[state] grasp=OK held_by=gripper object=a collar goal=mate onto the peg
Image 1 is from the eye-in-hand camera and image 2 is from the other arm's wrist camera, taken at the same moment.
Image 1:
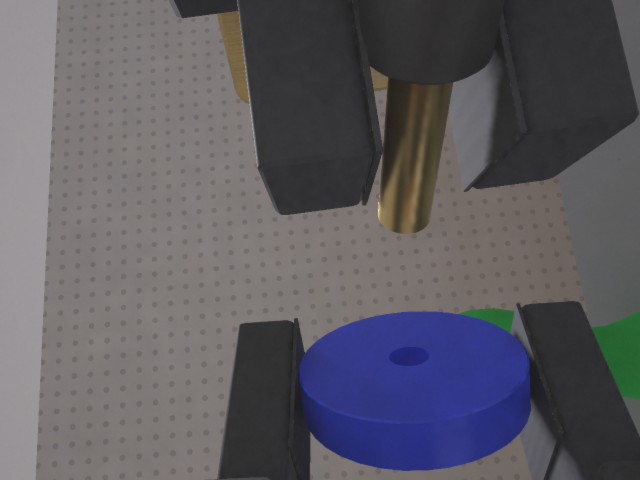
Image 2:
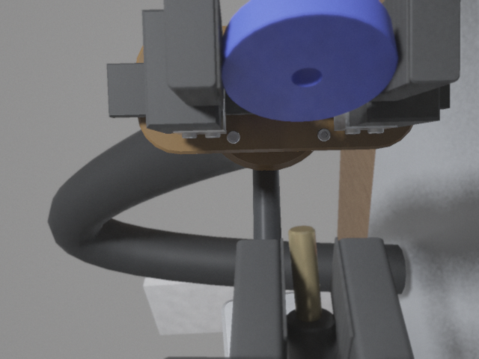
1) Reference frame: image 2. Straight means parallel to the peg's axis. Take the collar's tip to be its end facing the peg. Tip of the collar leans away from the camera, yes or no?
No
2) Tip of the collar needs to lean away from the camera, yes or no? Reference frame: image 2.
Yes
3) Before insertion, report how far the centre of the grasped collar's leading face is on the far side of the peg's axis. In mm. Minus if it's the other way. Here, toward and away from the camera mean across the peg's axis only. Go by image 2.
-0.5
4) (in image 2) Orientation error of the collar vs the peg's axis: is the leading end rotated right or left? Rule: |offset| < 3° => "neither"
neither
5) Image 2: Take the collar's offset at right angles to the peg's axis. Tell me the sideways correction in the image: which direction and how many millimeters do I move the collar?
Left, 4.1 mm
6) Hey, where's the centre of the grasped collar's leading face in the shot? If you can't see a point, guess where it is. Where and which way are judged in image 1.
(409, 356)
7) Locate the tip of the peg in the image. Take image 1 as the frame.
(403, 217)
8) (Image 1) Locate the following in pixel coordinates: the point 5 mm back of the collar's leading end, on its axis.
(411, 382)
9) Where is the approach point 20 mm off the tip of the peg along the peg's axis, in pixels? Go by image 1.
(392, 311)
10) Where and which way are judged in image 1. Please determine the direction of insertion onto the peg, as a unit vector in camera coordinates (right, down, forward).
[-0.03, -0.68, -0.74]
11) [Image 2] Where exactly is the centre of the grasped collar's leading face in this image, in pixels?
(306, 77)
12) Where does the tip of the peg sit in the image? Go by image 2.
(301, 228)
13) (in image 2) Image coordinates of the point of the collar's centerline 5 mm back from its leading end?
(305, 59)
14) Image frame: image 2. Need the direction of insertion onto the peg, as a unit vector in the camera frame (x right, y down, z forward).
[0.11, 0.98, 0.15]
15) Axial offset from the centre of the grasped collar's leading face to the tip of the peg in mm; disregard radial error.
34.6 mm
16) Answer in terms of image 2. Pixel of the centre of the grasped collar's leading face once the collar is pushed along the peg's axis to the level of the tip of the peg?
(319, 228)
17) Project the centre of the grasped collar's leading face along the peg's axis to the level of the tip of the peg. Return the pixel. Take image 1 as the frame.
(434, 210)
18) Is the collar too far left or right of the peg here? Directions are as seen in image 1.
right
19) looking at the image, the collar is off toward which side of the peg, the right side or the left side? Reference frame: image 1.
the right side
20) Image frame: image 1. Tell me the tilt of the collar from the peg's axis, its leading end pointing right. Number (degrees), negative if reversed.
-13
